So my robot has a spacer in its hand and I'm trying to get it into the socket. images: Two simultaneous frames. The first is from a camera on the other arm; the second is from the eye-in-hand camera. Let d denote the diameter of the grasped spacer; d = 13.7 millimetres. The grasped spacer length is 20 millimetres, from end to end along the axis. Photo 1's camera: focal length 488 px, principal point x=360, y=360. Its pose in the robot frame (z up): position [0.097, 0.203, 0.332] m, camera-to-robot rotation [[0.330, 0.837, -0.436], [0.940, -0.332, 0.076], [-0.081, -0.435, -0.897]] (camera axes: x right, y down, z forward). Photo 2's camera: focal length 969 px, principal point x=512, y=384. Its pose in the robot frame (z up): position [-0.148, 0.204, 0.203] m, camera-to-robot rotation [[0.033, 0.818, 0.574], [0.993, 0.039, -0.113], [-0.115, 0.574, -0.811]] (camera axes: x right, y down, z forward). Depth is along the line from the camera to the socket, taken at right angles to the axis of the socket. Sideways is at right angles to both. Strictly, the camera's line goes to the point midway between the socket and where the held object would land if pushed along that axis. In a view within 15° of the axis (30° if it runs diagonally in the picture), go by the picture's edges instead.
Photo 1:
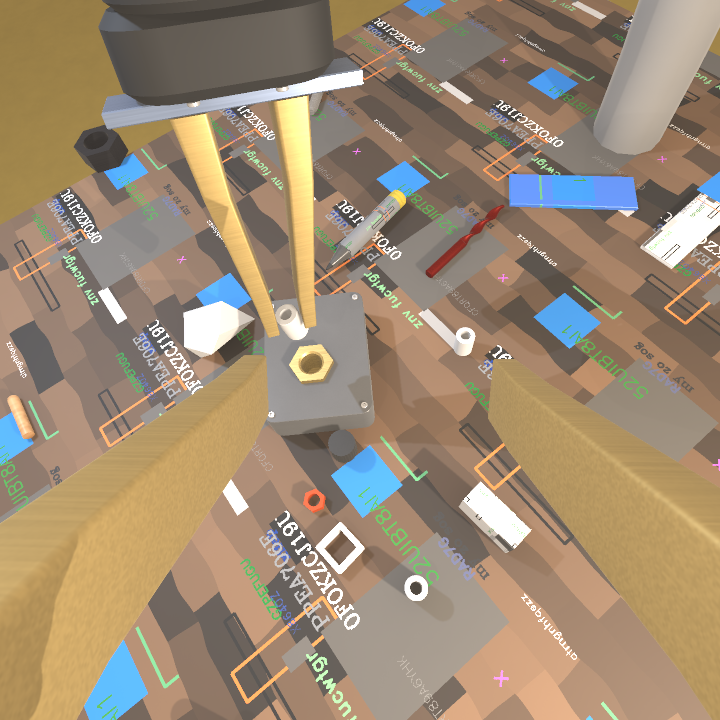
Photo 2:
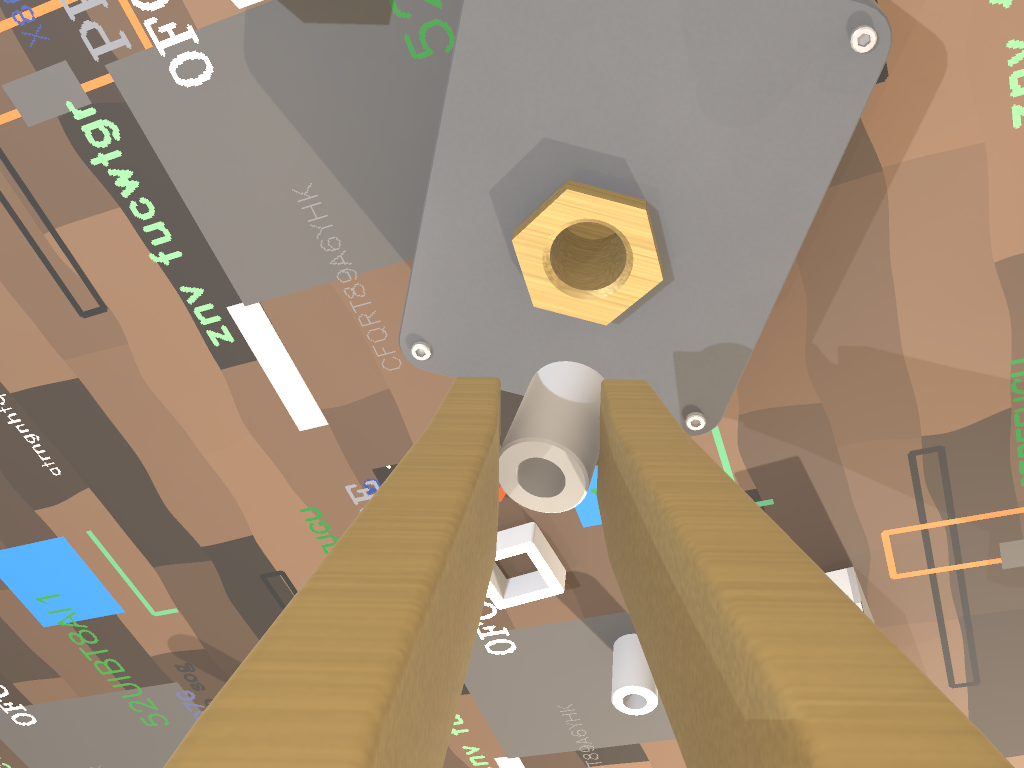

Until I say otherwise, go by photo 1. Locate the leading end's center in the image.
x=297, y=329

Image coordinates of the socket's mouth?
x=311, y=362

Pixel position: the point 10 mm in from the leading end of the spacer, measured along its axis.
x=291, y=322

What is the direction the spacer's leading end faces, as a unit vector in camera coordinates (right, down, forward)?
[0.23, 0.39, 0.89]

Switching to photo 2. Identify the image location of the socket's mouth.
x=587, y=260

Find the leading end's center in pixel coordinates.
x=571, y=397

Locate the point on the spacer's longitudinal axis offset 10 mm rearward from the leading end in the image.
x=556, y=436

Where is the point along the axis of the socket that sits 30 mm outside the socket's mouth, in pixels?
x=578, y=343

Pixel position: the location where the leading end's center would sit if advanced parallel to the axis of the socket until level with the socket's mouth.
x=586, y=260

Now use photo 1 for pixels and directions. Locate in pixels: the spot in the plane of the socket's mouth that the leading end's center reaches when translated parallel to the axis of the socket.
x=310, y=362
